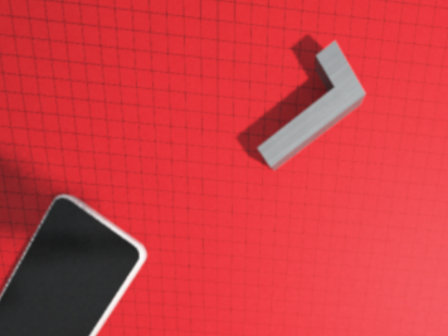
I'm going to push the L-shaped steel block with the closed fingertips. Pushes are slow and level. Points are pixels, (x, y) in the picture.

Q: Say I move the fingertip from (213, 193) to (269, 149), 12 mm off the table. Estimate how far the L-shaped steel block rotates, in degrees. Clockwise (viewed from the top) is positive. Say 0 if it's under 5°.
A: 0
